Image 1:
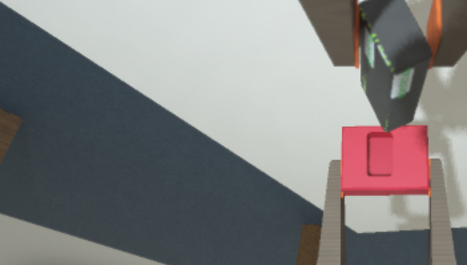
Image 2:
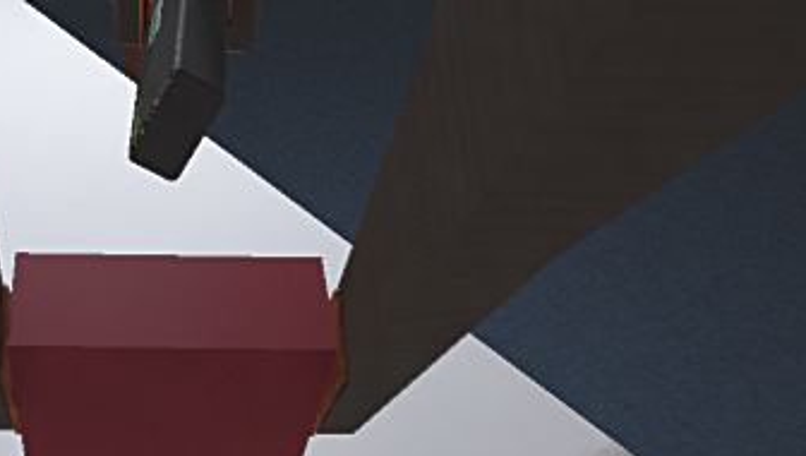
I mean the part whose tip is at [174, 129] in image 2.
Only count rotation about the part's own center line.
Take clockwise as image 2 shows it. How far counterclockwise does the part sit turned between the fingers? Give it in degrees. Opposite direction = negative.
-25

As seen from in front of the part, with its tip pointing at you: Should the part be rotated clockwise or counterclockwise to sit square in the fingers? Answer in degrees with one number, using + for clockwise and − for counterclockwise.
-25

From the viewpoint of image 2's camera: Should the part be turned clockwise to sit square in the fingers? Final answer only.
no

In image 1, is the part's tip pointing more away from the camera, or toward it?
away
